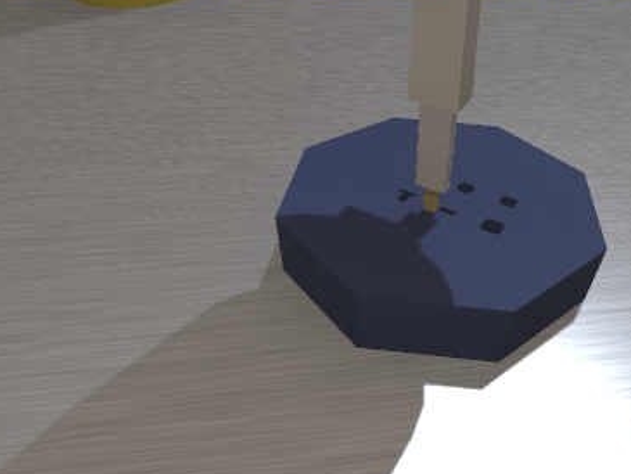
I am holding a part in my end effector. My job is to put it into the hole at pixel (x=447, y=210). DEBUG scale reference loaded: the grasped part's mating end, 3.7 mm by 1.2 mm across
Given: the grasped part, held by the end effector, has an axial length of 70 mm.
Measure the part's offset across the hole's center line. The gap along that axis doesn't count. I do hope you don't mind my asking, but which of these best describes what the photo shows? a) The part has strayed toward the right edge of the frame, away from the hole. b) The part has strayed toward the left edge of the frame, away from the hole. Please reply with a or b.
b

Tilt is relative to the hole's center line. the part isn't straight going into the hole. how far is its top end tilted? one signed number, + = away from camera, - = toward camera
-2°

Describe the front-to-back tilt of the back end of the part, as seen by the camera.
Leaning toward the camera
